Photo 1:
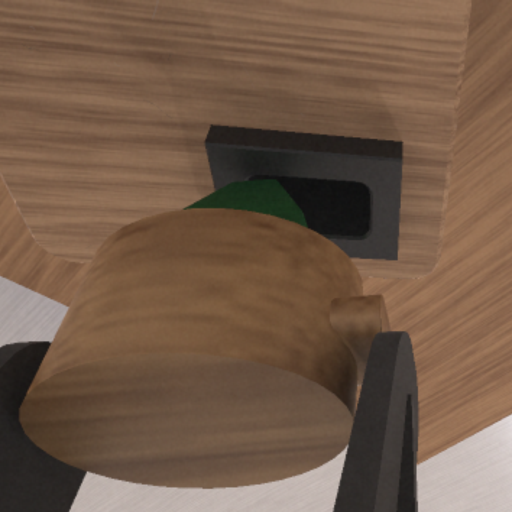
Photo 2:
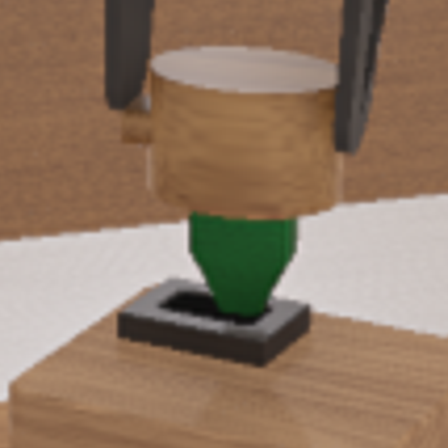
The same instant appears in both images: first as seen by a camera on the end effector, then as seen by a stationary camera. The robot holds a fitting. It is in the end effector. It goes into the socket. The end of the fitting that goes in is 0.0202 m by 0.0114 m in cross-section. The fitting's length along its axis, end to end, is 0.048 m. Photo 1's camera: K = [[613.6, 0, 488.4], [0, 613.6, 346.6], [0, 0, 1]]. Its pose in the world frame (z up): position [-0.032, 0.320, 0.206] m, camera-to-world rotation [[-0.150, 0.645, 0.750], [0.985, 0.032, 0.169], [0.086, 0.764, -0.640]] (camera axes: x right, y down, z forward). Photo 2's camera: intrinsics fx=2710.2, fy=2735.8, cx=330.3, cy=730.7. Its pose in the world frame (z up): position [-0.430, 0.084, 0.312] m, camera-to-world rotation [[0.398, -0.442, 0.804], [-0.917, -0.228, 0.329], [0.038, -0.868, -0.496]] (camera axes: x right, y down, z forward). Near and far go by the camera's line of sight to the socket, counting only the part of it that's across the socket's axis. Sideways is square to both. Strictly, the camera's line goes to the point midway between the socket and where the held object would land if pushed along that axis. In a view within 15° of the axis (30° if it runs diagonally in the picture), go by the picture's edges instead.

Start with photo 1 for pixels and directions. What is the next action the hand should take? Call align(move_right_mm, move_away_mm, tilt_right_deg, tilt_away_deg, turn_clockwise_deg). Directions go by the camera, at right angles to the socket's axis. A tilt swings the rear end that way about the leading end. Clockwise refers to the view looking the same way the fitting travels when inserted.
align(9.2, 2.7, 0, 0, 10)
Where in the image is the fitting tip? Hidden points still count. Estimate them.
(257, 191)
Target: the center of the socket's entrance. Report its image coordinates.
(310, 208)
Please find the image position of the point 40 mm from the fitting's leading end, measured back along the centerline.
(209, 377)
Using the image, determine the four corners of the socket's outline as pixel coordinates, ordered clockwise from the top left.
(244, 175), (369, 184), (369, 238), (254, 231)
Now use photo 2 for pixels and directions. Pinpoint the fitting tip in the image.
(242, 309)
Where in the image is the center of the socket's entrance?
(215, 307)
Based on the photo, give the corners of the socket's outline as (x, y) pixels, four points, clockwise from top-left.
(154, 307), (182, 288), (275, 306), (250, 326)
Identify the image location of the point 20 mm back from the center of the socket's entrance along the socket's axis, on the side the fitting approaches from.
(217, 211)
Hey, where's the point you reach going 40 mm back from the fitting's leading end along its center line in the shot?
(246, 111)
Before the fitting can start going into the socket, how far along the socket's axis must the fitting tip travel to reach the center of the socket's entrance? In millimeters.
2.7 mm
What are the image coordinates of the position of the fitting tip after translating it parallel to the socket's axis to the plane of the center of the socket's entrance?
(242, 322)
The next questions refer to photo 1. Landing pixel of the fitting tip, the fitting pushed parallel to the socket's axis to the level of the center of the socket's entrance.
(259, 182)
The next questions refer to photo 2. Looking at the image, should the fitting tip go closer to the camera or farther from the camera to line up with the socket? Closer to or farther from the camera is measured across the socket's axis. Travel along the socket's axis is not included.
Farther
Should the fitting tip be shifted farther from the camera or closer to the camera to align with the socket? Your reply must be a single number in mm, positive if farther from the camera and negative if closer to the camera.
8.0
